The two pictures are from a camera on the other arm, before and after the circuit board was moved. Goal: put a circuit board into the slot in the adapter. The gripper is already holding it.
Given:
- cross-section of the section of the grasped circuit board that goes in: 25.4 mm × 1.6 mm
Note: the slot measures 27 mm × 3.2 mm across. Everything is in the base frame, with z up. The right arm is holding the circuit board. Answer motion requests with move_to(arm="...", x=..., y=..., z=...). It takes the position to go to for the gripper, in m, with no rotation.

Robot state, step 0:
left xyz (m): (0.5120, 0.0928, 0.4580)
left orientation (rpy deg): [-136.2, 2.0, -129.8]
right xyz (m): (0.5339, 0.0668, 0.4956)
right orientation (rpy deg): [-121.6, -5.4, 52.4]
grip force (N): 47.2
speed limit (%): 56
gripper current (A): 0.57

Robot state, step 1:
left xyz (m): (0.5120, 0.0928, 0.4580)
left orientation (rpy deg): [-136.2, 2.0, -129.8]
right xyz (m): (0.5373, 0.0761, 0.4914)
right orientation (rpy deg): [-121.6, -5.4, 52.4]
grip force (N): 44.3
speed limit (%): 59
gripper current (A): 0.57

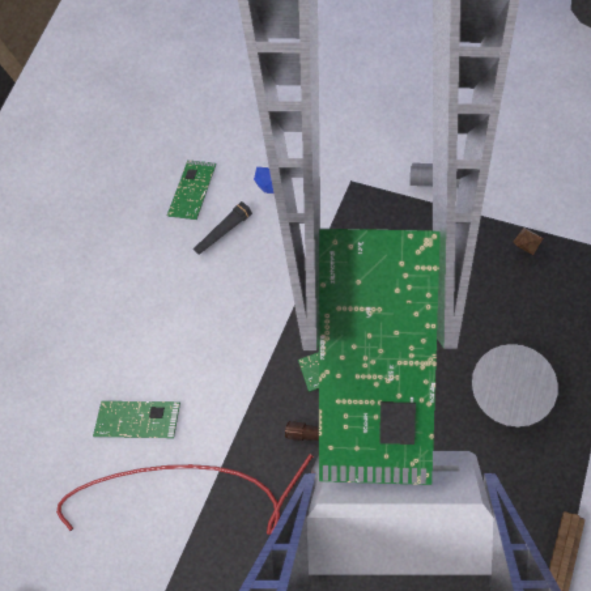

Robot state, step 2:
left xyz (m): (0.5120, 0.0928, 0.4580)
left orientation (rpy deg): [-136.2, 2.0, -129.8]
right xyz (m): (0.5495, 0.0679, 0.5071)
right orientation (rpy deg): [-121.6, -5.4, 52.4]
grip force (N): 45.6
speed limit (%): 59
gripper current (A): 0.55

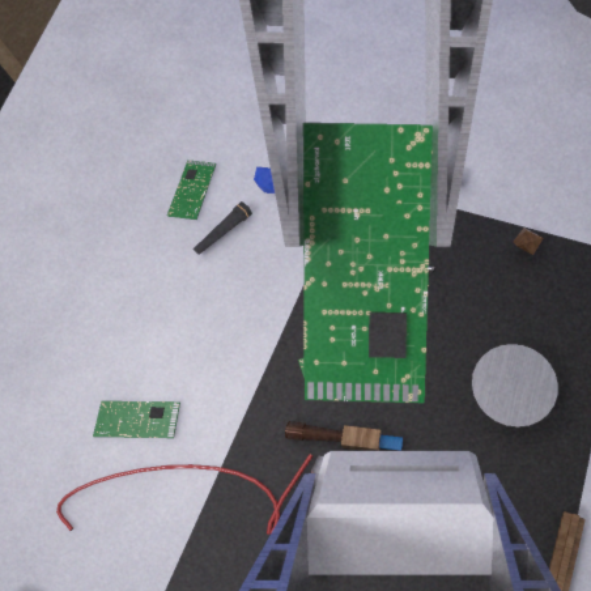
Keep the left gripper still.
move_to(arm="left", x=0.5120, y=0.0928, z=0.4580)
